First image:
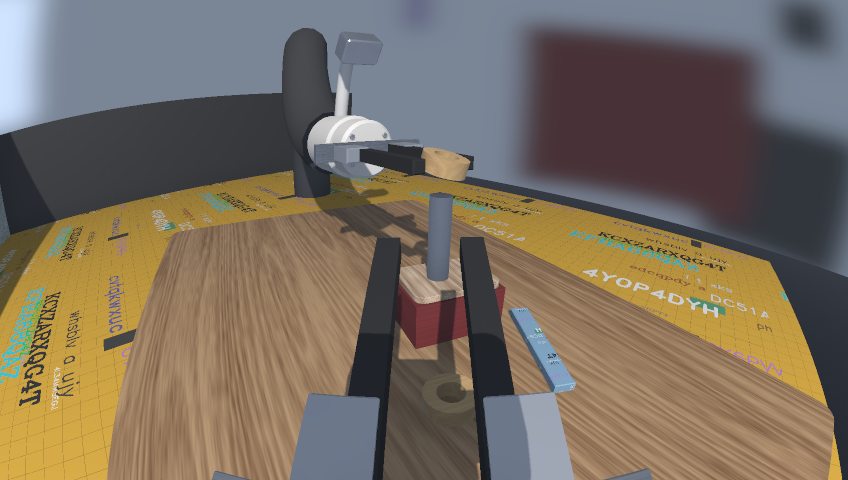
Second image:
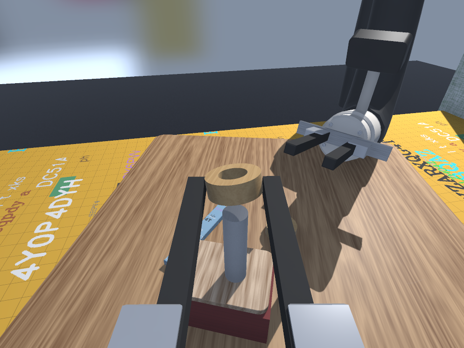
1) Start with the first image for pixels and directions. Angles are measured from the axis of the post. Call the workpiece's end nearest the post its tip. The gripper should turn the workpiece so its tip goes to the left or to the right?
So the tip goes to the right.
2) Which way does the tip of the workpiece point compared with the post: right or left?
Left
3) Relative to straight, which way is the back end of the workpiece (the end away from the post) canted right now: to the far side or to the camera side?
Camera side
